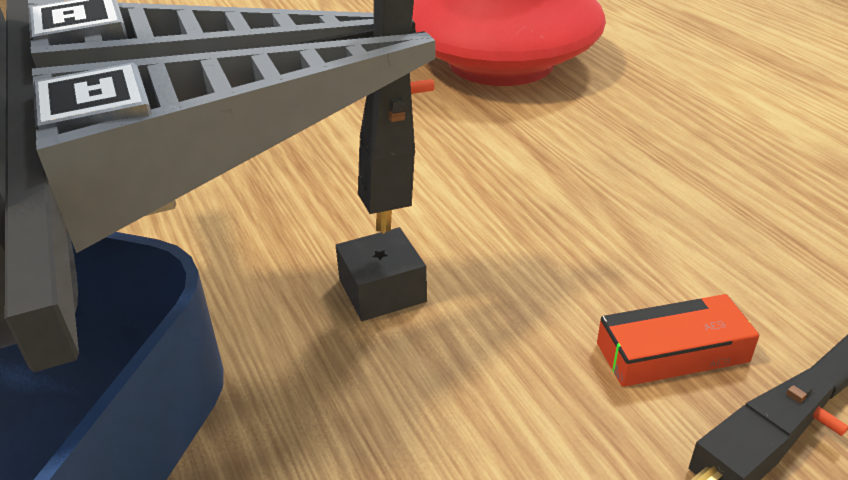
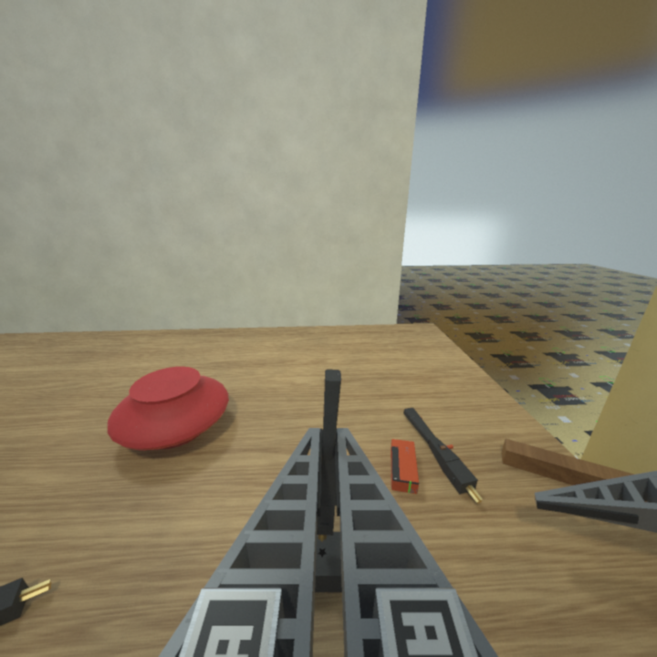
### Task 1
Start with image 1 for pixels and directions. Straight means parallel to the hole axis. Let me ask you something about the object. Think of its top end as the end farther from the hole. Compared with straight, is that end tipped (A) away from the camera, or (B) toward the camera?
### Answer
B
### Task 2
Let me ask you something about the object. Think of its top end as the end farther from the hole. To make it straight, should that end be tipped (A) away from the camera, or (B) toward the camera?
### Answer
A
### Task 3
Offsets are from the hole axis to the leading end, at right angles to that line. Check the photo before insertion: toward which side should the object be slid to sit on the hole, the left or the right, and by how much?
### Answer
The left, 1 mm
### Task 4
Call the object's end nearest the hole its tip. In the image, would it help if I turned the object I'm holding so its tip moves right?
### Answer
Yes
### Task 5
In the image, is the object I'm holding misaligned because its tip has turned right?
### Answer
No
